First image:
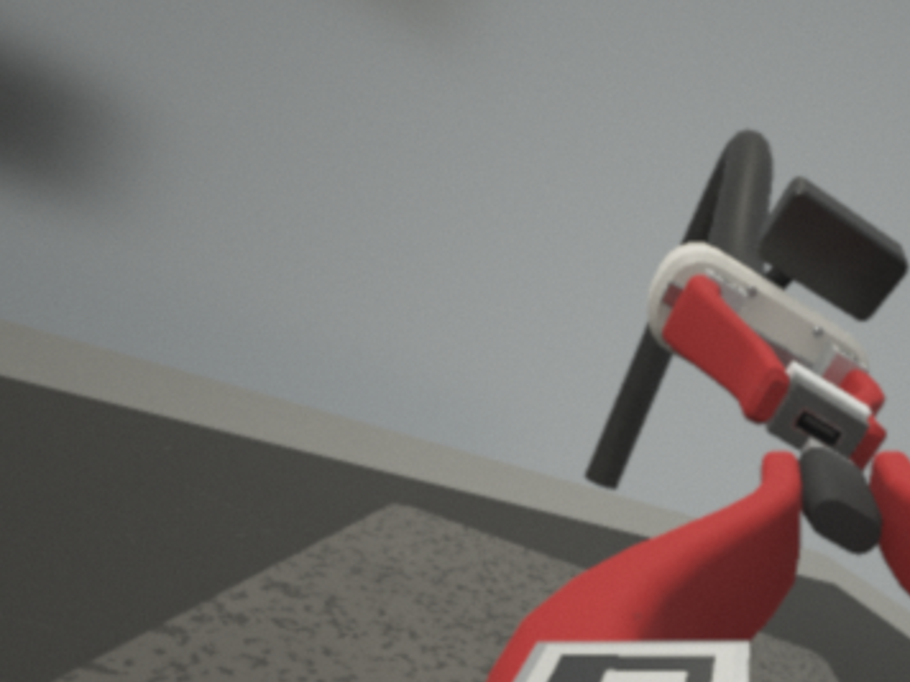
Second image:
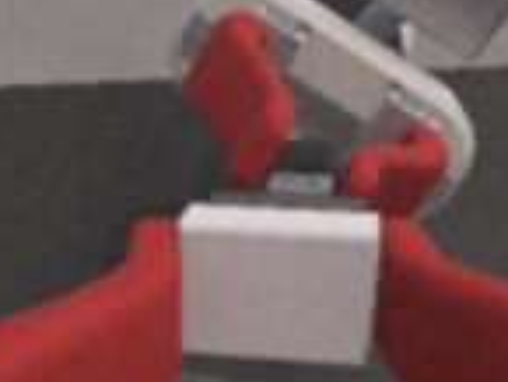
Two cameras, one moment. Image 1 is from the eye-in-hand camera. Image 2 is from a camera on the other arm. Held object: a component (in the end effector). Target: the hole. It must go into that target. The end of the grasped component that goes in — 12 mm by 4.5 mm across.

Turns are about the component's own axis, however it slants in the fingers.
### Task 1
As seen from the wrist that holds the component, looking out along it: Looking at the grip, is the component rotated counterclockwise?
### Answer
No
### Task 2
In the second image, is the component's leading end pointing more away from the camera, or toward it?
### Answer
Toward
